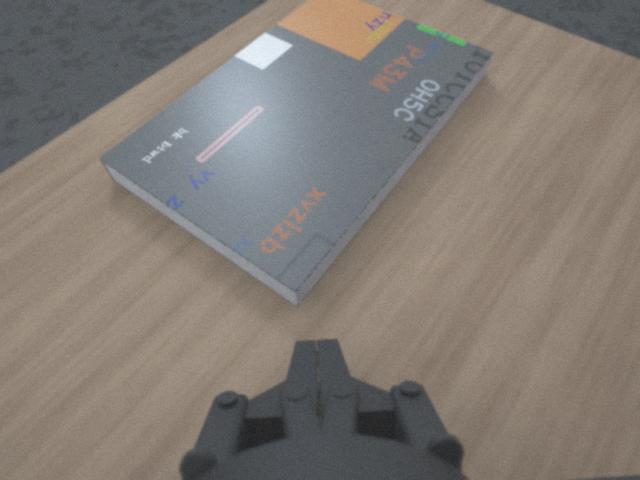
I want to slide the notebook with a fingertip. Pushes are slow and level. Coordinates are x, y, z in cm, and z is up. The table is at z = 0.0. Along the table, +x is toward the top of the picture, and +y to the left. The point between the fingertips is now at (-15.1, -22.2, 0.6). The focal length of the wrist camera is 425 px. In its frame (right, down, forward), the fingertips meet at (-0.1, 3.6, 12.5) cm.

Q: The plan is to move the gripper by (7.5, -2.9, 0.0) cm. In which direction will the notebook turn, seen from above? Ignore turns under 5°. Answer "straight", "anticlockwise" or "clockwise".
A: straight
